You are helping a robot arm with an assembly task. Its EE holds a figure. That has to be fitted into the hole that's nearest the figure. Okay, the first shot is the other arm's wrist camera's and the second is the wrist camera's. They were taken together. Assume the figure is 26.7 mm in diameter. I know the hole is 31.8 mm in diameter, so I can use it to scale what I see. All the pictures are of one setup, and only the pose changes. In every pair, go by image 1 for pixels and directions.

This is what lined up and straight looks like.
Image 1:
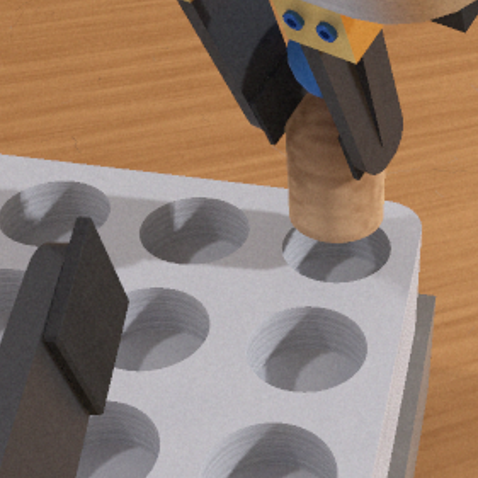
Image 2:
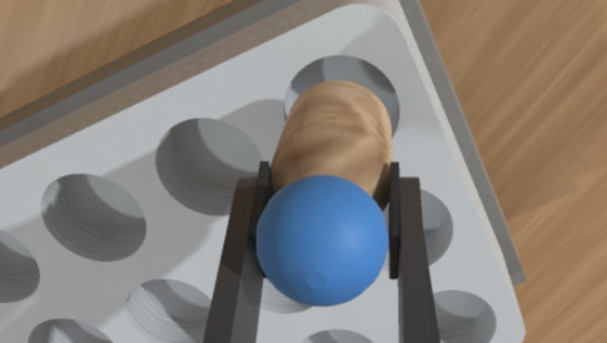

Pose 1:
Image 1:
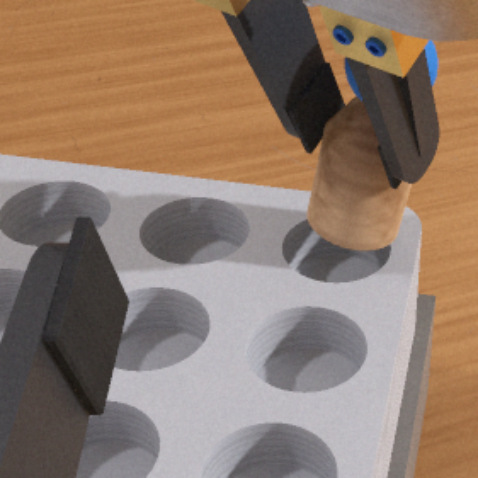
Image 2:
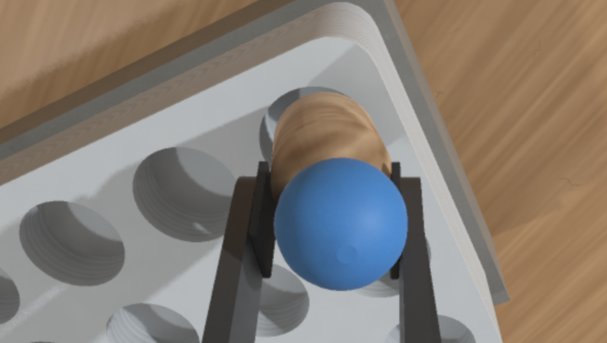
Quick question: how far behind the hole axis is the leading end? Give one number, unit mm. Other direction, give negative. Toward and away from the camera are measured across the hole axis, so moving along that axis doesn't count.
1.1
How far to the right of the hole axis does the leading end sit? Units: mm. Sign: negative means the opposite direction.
4.6
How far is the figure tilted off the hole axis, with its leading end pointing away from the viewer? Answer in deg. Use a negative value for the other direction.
-2
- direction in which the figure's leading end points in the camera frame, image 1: [-0.25, 0.73, 0.63]
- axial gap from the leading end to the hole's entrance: 8.3 mm

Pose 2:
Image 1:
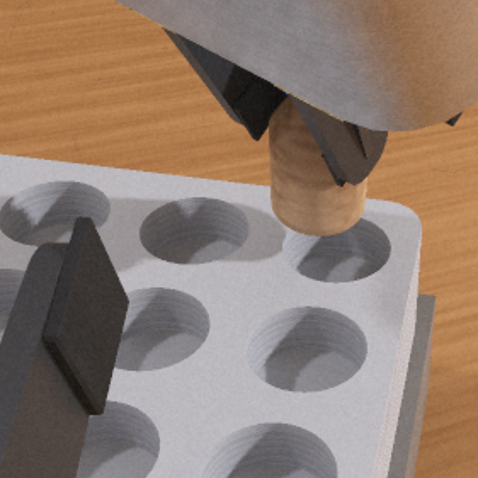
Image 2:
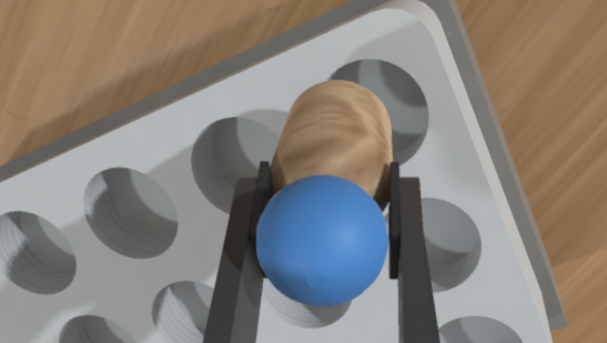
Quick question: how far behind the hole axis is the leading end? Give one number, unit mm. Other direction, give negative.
3.7
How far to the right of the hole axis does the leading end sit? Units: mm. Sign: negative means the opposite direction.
-5.1
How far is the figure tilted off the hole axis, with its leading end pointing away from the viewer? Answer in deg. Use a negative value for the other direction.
10
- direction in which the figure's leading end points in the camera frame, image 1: [-0.11, 0.59, 0.80]
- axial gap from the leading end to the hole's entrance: 13.7 mm

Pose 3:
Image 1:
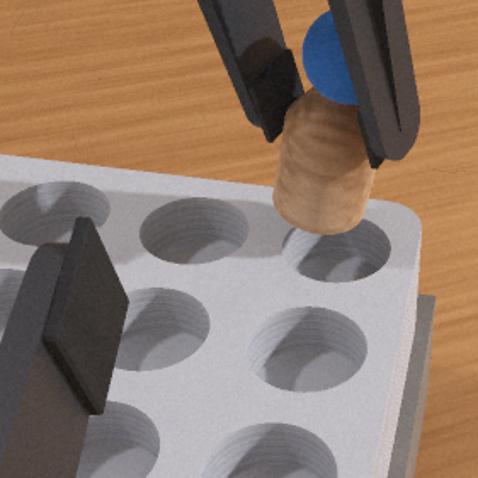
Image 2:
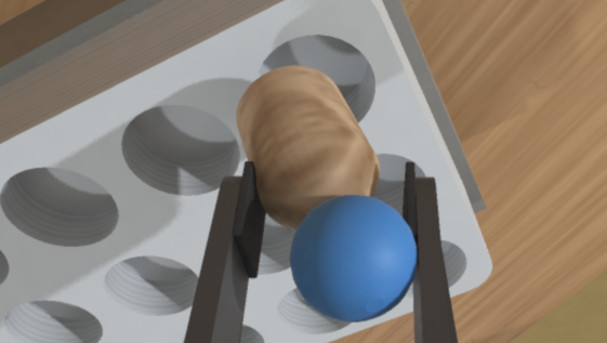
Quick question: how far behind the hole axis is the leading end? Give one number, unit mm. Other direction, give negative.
5.3
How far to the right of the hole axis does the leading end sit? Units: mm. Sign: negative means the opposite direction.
-5.0
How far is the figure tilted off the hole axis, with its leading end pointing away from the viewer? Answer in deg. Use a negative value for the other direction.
7
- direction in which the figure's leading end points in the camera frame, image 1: [-0.24, 0.64, 0.73]
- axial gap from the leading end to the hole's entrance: 12.2 mm

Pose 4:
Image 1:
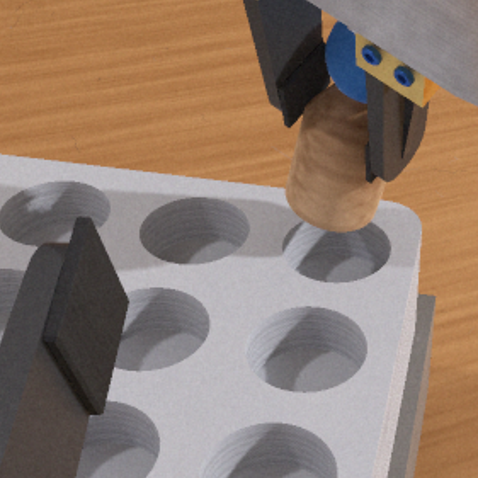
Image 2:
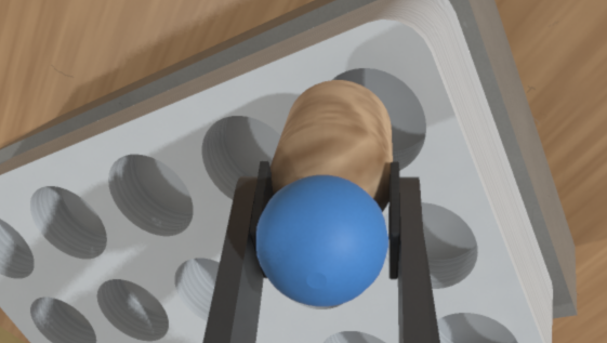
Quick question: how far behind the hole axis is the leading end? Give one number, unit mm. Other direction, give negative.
5.5
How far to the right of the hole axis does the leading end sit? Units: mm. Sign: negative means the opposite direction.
-1.5
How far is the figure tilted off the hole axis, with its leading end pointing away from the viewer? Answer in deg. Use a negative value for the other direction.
8
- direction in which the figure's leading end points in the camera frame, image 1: [-0.29, 0.62, 0.73]
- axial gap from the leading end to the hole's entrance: 13.3 mm

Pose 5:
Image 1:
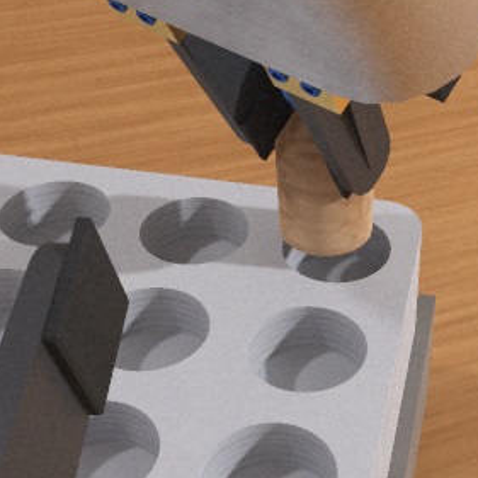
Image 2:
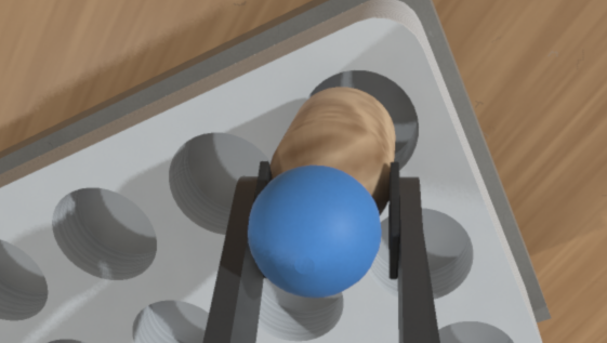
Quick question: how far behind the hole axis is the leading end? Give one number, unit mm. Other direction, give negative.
1.9
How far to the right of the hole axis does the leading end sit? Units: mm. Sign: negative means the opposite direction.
-3.0
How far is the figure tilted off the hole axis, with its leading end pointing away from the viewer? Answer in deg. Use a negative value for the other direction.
0
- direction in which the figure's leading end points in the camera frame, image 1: [-0.06, 0.73, 0.68]
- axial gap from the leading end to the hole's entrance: 5.7 mm
